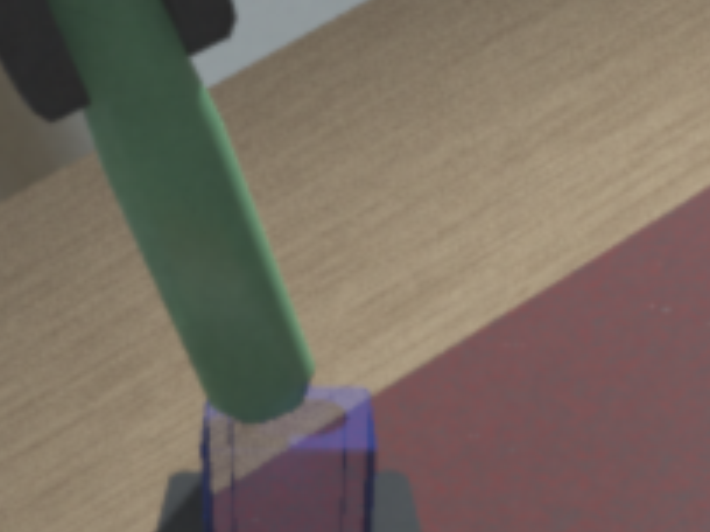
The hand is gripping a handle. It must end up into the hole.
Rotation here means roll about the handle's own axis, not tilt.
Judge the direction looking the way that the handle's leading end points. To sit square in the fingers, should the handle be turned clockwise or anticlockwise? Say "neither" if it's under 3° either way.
Anticlockwise
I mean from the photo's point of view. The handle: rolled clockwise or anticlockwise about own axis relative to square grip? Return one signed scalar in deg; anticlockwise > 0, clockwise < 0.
-18
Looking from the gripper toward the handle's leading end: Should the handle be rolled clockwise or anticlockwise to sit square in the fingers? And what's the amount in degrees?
Anticlockwise, 18°
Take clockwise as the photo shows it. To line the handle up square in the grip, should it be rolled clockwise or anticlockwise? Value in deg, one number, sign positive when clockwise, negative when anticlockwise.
-18
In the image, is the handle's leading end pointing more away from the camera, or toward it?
Away
